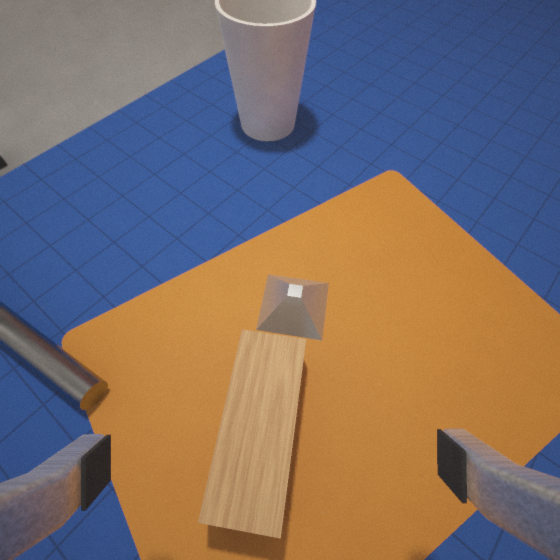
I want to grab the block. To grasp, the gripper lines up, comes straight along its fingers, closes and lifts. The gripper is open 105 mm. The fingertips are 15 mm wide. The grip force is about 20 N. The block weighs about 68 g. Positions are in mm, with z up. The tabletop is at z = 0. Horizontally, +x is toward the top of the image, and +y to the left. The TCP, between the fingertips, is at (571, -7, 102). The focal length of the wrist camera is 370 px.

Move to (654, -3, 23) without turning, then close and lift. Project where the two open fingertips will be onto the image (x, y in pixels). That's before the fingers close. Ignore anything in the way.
(184, 323) and (353, 321)

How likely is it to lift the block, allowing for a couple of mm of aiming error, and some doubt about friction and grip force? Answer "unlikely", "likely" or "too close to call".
too close to call

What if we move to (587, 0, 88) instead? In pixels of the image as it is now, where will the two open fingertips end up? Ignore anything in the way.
(117, 415) and (394, 411)

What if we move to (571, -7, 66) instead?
(145, 466) and (403, 461)

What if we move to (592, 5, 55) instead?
(135, 417) and (362, 414)

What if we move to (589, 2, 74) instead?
(126, 415) and (381, 411)

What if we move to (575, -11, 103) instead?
(124, 445) and (446, 440)

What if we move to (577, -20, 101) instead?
(155, 438) and (469, 433)

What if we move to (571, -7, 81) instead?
(133, 462) and (415, 458)
